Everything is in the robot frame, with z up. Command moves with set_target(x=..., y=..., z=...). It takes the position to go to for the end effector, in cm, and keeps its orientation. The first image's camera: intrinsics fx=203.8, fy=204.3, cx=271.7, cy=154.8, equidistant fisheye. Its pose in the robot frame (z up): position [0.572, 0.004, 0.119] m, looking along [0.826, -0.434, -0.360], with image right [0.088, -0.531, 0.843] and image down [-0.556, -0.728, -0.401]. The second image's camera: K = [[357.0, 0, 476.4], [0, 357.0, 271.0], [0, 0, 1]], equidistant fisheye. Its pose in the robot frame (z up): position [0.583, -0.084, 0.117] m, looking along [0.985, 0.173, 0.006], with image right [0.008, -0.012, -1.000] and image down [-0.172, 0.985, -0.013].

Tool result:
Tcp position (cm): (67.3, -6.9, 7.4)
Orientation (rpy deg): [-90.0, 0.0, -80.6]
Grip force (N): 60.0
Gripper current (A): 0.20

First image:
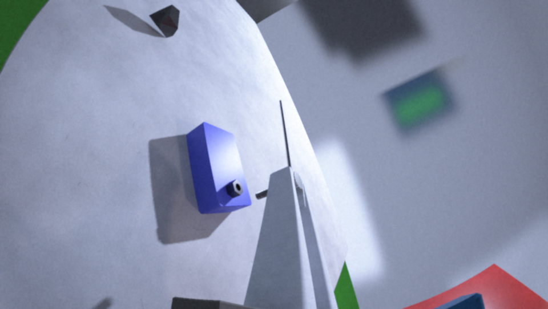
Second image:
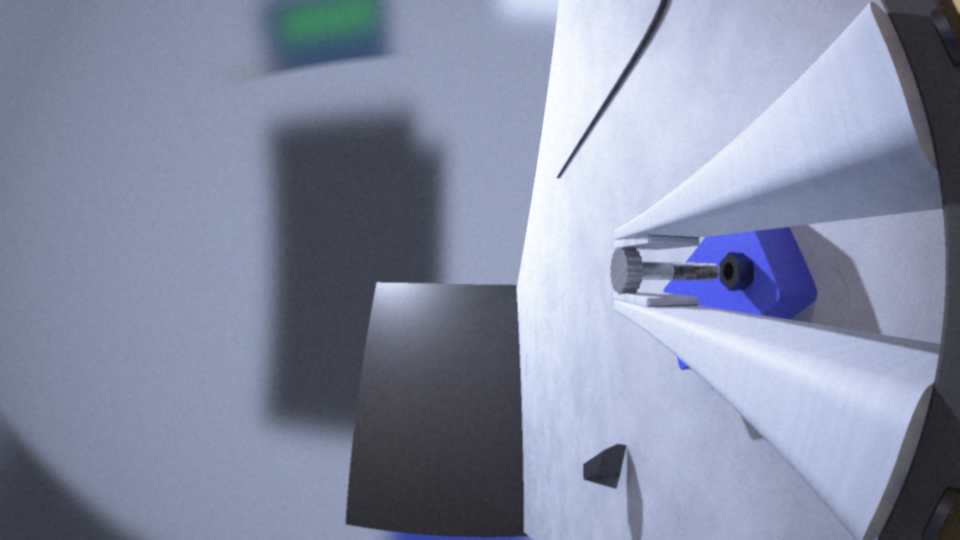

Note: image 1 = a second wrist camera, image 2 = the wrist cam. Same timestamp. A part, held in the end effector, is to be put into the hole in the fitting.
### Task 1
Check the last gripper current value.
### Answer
0.20 A

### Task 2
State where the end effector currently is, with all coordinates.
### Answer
(67.3, -6.9, 7.4)

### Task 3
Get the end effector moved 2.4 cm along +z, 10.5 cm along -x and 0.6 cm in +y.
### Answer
set_target(x=56.8, y=-6.3, z=9.8)
